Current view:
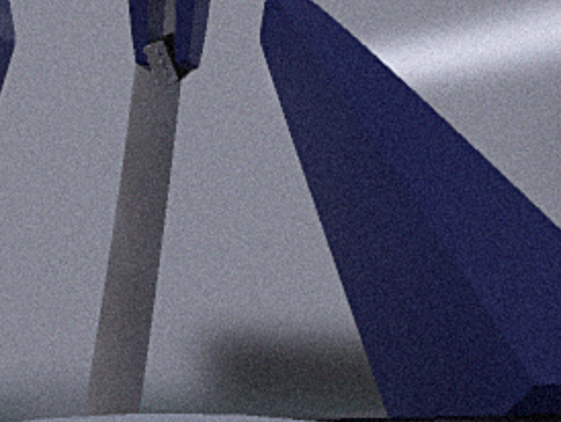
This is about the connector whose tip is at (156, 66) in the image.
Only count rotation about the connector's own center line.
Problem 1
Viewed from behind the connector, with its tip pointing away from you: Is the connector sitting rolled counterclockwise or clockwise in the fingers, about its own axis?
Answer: Clockwise

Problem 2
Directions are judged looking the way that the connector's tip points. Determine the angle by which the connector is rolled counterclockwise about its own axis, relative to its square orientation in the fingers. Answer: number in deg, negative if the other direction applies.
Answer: -15.6

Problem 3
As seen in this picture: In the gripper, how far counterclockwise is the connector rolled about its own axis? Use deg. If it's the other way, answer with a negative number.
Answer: 15.6

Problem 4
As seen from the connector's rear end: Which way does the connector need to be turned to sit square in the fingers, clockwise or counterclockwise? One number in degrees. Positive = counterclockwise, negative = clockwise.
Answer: 15.6
